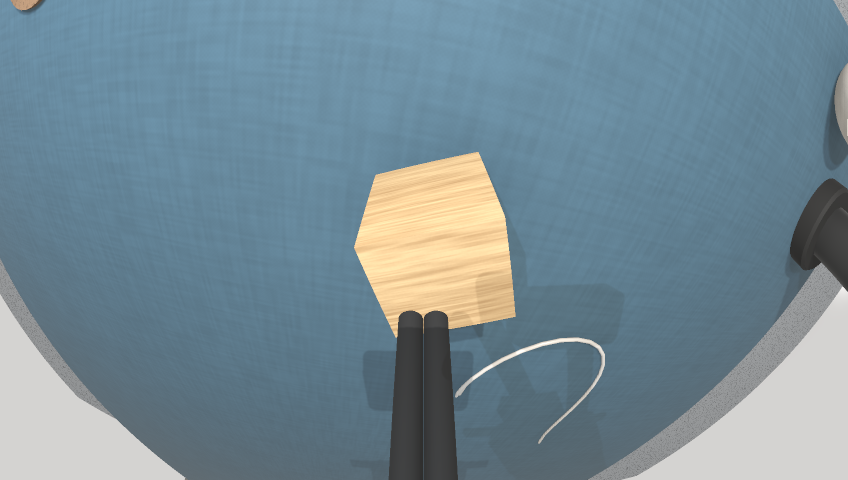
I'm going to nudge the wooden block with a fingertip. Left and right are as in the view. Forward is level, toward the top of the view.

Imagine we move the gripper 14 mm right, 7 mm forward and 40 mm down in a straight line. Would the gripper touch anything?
Yes.
